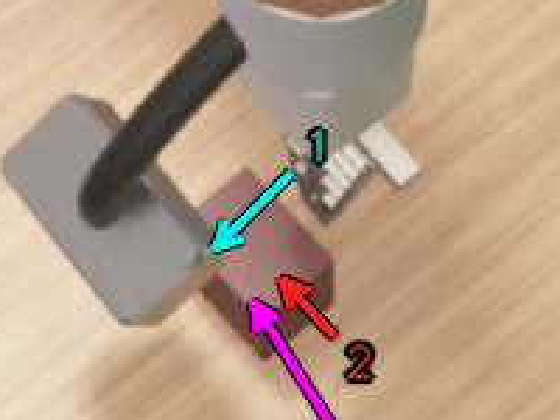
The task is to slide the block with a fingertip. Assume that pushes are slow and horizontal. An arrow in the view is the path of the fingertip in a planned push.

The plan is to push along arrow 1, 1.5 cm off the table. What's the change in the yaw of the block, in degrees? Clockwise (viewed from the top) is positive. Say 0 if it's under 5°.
-23
